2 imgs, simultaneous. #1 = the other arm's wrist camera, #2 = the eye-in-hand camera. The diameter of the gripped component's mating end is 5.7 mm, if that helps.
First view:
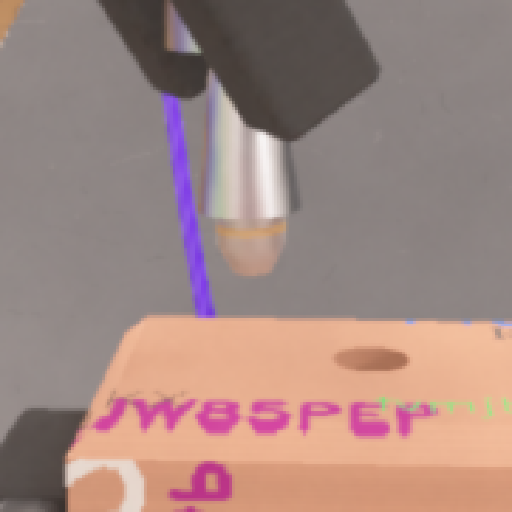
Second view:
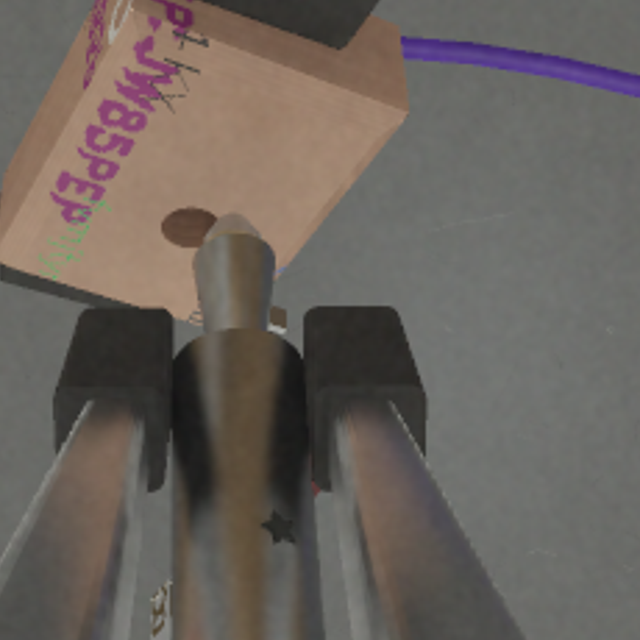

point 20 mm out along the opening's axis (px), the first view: [377, 123]
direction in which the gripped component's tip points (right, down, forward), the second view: [0.00, -0.73, 0.68]
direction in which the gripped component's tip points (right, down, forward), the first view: [0.03, 0.95, 0.32]
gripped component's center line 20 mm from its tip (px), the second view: [238, 384]
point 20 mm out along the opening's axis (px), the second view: [187, 379]
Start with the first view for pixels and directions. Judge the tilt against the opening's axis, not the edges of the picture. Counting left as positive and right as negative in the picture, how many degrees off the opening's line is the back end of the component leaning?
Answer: 2°
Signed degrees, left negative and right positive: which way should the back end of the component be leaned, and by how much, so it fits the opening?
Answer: +2°
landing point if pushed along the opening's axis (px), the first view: [253, 357]
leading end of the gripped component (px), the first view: [252, 270]
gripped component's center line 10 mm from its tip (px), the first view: [247, 150]
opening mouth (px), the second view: [191, 228]
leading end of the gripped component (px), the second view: [232, 224]
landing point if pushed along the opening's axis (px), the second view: [232, 169]
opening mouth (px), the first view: [371, 359]
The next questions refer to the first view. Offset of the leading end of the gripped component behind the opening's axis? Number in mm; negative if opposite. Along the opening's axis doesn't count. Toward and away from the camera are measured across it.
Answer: 0.2
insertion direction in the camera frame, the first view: [-0.01, 0.95, 0.32]
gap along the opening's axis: 7.6 mm
